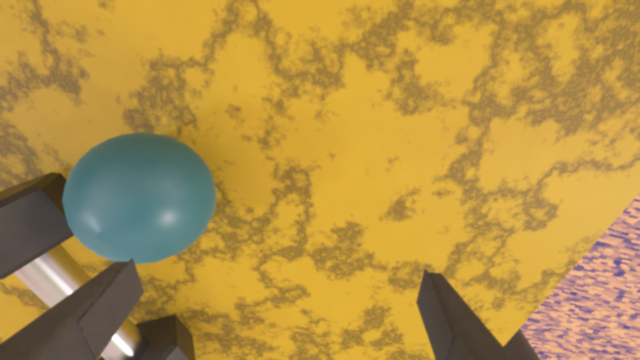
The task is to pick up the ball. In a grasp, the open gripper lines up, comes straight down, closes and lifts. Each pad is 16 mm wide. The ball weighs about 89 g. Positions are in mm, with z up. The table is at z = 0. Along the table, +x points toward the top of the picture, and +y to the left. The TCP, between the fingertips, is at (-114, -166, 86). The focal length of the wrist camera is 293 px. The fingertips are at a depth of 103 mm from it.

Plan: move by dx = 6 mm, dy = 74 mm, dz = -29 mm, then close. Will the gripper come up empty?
Yes
